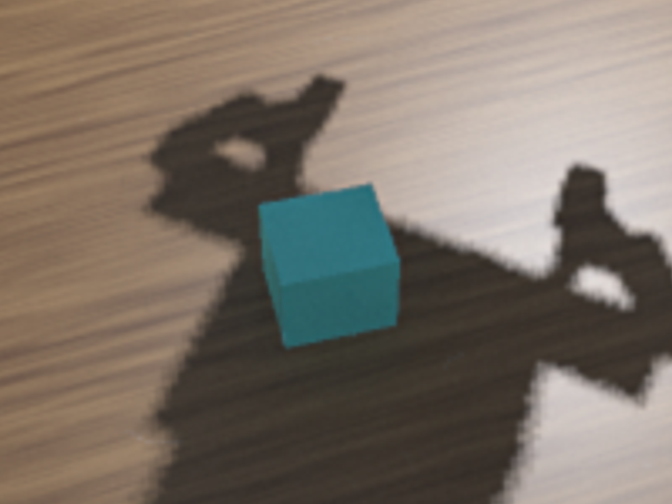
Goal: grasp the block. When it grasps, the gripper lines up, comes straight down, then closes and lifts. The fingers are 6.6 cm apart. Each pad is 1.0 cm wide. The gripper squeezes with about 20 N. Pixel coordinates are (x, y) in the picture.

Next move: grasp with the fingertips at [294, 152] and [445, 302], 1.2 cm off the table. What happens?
A finger catches its edge, and pushes it aside.
